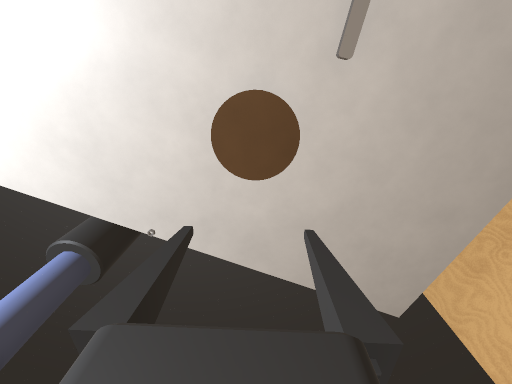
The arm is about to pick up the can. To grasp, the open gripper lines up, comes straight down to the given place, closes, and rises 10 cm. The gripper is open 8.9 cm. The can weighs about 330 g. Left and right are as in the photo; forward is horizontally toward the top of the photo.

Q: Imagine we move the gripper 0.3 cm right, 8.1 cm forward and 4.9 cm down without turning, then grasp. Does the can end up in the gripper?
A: Yes.

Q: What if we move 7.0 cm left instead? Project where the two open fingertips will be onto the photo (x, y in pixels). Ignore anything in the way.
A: (108, 227) and (216, 231)

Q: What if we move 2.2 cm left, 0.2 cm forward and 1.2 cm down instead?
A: (171, 219) and (275, 222)

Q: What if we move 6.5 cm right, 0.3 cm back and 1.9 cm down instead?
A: (272, 221) and (374, 224)

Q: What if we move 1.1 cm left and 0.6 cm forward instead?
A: (178, 223) and (290, 226)

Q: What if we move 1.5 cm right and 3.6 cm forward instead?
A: (208, 188) and (329, 191)

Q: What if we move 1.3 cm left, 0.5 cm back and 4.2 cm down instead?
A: (193, 210) and (283, 213)

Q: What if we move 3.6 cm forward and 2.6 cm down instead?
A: (197, 176) and (302, 178)

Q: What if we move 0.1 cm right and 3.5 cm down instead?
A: (205, 209) and (299, 212)
